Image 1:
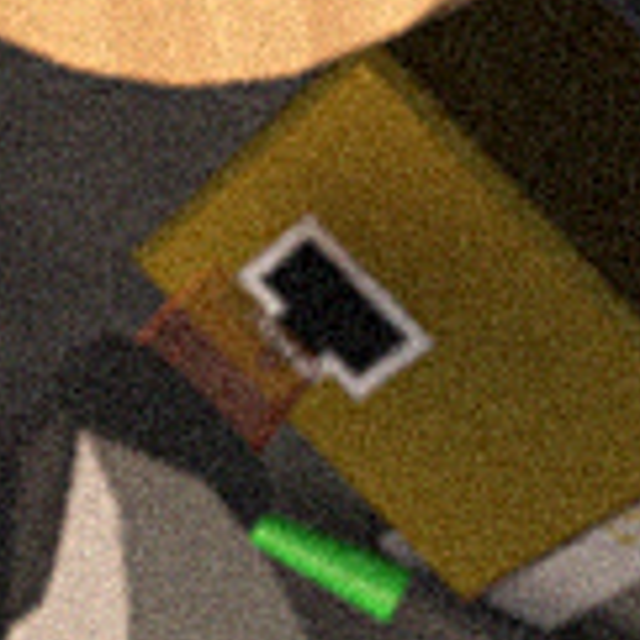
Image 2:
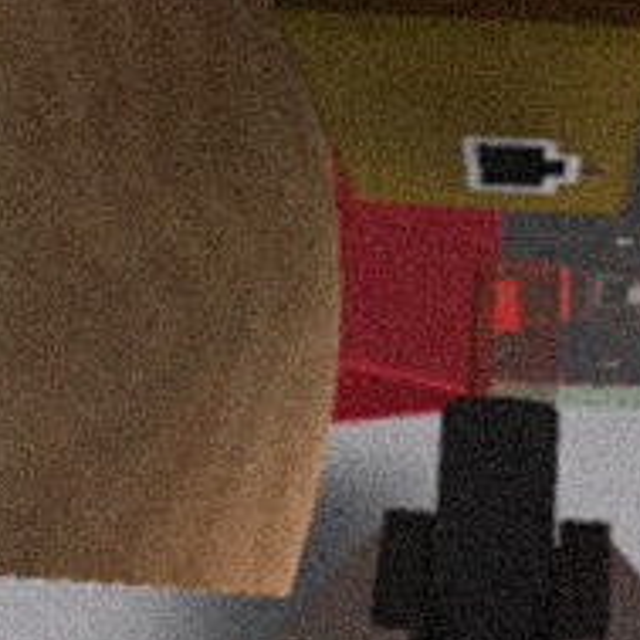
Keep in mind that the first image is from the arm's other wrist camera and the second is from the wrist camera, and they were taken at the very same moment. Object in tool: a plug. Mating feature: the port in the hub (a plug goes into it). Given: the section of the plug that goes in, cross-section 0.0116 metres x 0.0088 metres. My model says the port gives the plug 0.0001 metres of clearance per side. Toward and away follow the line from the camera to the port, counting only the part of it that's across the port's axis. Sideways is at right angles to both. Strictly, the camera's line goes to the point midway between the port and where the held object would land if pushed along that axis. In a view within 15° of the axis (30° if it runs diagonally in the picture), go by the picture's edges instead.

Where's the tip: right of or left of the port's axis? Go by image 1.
Left

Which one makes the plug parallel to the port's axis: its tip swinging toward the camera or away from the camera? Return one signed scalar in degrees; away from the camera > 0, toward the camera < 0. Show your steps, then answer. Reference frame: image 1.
If it were straight, the plug would be seen about 39° from end-on
It's seen about 40° from end-on
Its tail end leans 40 - 39 = 1° away from the camera, so its tip points toward the camera
=> 1

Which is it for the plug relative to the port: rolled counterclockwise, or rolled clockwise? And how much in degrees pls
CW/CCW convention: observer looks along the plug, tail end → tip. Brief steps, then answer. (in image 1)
Across its tip, its midline runs from (194, 279) to (298, 384)
Matched to the port, that would run from (194, 279) to (298, 384)
So it's rolled about 0°
=> 0°

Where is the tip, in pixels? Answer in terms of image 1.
(246, 331)

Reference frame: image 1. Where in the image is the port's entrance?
(333, 308)

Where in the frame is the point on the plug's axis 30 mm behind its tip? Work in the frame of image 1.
(64, 558)

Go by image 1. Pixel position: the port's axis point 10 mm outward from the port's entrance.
(285, 369)

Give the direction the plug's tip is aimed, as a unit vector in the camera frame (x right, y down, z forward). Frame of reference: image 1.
[0.47, -0.54, 0.70]

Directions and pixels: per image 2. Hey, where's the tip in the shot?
(508, 272)

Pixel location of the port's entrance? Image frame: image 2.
(511, 166)

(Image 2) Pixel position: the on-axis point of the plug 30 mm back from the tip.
(495, 557)

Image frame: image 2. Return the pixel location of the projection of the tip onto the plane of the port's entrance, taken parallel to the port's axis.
(514, 180)

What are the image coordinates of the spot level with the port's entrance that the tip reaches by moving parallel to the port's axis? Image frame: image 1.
(295, 273)
